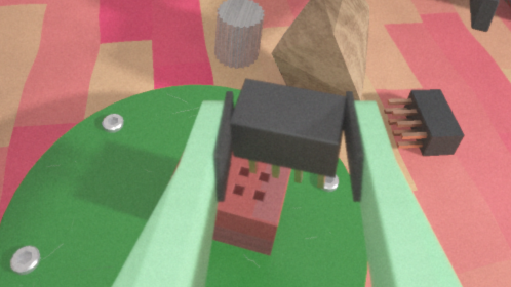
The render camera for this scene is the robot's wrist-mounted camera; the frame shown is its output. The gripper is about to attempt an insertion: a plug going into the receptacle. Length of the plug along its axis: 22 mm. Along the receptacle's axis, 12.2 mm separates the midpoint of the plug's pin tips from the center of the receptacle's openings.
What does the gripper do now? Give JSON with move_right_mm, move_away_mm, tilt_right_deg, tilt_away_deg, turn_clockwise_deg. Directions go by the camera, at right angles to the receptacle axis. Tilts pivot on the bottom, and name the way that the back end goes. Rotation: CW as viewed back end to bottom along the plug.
{"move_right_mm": -13.0, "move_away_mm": 2.7, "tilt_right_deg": 8, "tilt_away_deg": 5, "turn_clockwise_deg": -1}
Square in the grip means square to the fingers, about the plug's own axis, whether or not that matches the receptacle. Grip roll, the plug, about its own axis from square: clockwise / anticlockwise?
clockwise
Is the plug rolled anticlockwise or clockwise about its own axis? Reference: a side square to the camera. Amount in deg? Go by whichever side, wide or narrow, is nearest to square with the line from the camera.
13.7° clockwise
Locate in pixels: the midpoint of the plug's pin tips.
[289, 167]
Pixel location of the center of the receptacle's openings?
[231, 177]
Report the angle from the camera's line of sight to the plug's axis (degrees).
29.5
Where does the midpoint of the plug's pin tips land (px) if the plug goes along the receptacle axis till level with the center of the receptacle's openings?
[282, 196]
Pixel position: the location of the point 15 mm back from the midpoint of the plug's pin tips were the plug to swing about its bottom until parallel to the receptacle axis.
[300, 124]
